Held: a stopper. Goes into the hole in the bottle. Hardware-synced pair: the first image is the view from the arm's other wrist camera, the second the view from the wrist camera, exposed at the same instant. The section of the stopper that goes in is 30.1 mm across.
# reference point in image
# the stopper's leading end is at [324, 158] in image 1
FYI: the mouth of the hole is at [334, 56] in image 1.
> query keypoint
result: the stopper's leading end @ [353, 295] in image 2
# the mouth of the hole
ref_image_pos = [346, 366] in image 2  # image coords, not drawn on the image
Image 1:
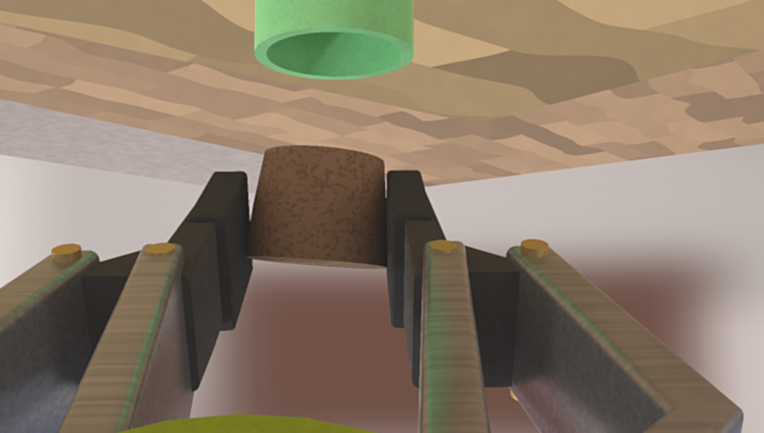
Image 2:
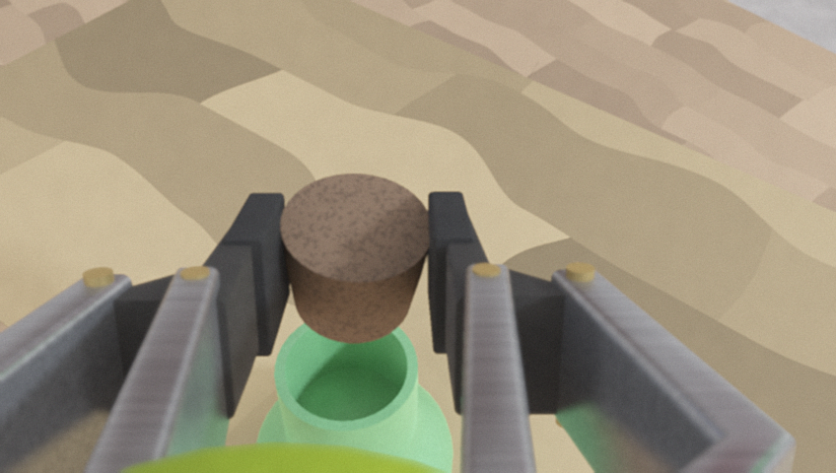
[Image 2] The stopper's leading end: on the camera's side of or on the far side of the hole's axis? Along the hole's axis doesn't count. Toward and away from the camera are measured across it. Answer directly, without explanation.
Far side
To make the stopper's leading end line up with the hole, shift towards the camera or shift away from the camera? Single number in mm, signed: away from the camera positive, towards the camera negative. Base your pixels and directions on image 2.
-4.5
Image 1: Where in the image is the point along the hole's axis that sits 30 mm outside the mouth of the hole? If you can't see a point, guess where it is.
[335, 188]
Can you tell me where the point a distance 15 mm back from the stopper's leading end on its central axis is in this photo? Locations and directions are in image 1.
[319, 223]
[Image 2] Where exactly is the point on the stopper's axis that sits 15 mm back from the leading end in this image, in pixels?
[355, 252]
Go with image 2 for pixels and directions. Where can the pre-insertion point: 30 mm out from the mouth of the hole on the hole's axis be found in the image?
[339, 290]
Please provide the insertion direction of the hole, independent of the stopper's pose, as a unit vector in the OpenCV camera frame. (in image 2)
[-0.02, 0.68, 0.74]
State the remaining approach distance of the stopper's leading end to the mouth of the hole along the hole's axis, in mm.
22.2 mm
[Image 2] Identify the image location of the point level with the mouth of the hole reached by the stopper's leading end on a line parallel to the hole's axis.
[357, 350]
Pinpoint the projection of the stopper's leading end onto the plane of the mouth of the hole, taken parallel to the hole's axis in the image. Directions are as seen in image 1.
[324, 62]
